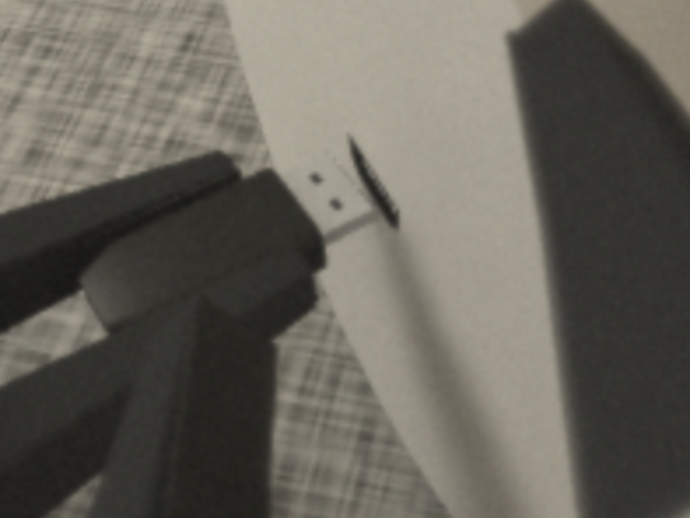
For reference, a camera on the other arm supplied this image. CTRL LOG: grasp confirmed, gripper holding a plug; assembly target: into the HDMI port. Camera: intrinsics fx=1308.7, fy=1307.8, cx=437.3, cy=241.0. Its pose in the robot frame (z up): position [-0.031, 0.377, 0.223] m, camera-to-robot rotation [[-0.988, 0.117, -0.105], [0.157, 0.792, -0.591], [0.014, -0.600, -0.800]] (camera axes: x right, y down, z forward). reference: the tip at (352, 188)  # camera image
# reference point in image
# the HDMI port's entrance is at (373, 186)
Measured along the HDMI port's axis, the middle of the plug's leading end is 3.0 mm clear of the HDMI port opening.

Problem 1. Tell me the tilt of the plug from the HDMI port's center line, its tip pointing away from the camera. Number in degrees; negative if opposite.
+1

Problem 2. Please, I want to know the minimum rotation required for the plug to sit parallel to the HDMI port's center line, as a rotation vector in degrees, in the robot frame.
[1, -2, -5]

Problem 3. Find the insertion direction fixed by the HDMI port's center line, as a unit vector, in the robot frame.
[-0.95, -0.32, 0.00]

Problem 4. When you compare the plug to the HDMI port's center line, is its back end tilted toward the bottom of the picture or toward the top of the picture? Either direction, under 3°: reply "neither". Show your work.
Tip at (352, 188)
30 mm back along its center line: (169, 280)
If it were straight, that would be at (161, 263)
The difference has a component of 19.2 px toward the bottom of the picture
At about 7.07 px/mm, that's 19.2 / 7.07 = 2.7 mm
Its back end leans asin(2.7 / 30) = 5° that way, so its tip points toward the top of the picture
Answer: Down

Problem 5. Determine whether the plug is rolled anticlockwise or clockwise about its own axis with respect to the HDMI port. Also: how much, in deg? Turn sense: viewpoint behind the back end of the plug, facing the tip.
Anticlockwise, 5°

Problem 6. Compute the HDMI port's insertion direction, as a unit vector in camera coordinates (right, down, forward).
[0.89, -0.36, 0.29]

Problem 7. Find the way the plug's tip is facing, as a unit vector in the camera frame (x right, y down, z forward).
[0.85, -0.44, 0.30]

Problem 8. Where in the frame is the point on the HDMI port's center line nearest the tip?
(355, 193)

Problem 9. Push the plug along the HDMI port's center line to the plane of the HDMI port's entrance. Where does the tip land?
(371, 181)
